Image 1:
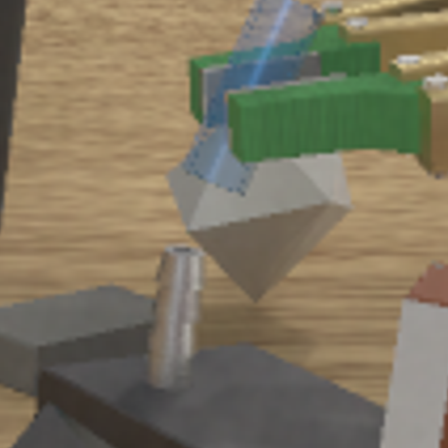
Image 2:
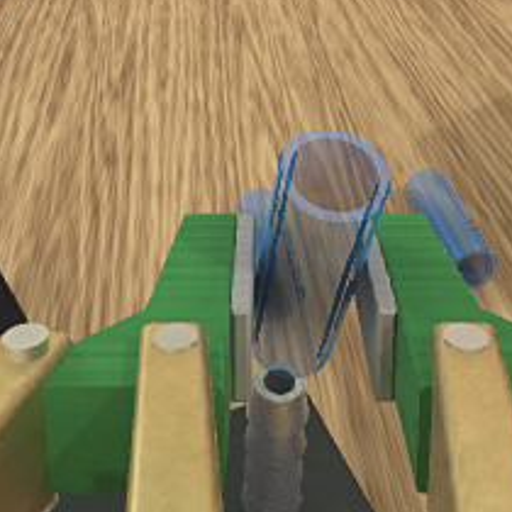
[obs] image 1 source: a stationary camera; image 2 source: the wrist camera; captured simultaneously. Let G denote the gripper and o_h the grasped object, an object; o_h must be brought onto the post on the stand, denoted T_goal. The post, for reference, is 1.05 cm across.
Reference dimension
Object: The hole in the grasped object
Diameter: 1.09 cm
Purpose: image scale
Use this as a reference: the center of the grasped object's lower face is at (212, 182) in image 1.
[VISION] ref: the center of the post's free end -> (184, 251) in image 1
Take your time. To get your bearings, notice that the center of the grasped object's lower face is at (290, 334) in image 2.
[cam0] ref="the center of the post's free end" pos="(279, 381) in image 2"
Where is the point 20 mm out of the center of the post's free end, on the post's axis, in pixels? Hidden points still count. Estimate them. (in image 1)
(197, 155)

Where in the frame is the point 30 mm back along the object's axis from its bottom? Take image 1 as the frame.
(272, 45)

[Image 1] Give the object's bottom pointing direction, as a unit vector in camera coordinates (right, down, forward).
[-0.39, 0.91, 0.11]

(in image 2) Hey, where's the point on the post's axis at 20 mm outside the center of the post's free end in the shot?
(285, 285)

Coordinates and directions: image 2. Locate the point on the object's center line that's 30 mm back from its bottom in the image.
(321, 221)

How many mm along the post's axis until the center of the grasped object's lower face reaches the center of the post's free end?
14 mm

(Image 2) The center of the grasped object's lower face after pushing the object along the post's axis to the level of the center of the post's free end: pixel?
(285, 403)

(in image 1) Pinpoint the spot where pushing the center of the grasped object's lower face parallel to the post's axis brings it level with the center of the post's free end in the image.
(203, 250)

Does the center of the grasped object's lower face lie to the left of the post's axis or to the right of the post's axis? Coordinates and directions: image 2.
right

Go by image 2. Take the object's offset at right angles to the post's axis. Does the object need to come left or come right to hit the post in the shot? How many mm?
Left, 1 mm

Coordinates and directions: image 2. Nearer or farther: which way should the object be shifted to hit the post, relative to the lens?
Farther

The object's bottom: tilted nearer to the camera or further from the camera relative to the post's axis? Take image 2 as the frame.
further

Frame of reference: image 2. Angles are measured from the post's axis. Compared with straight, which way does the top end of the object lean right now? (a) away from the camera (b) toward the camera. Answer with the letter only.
b

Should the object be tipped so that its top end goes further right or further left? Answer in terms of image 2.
left

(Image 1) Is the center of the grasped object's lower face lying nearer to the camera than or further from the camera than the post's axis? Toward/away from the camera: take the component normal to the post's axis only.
further
